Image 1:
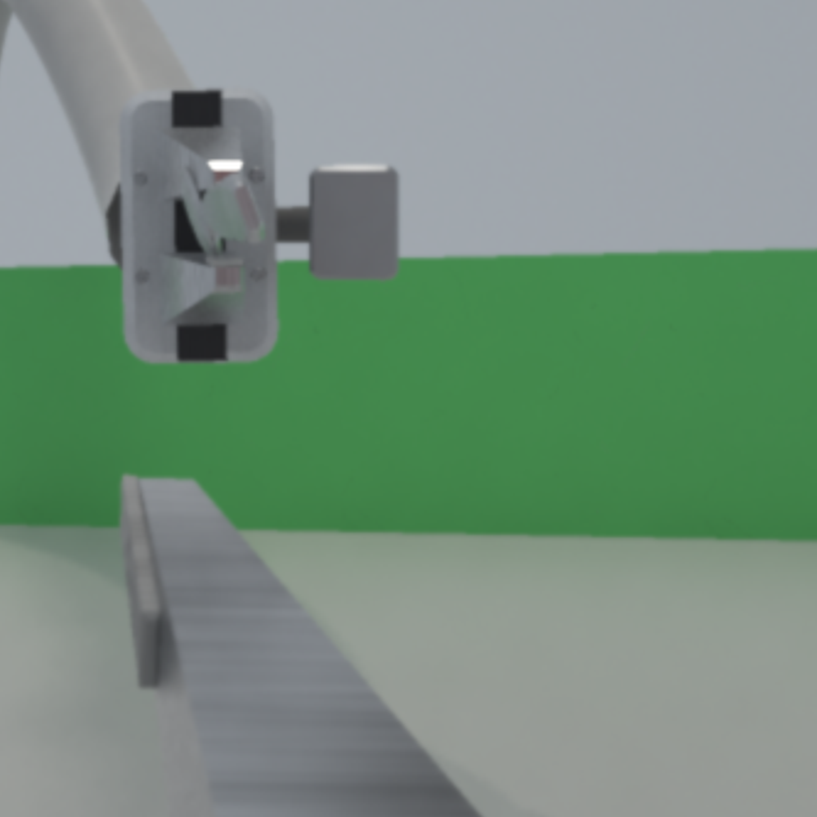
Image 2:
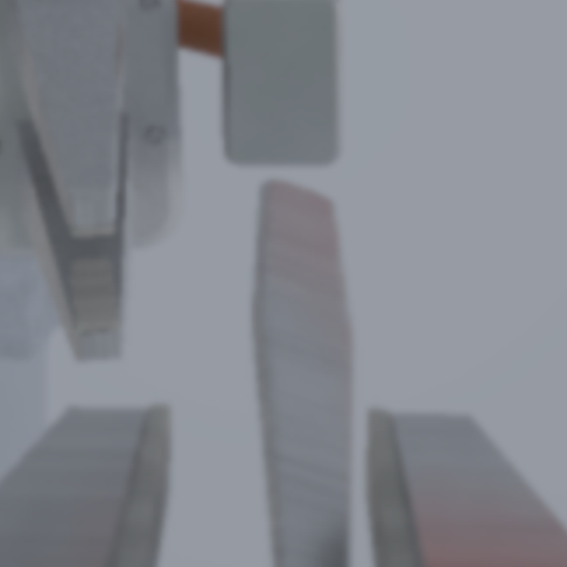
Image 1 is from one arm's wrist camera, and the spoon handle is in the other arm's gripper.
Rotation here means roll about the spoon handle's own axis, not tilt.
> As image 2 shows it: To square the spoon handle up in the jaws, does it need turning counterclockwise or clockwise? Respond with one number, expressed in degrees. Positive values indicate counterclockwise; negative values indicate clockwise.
19
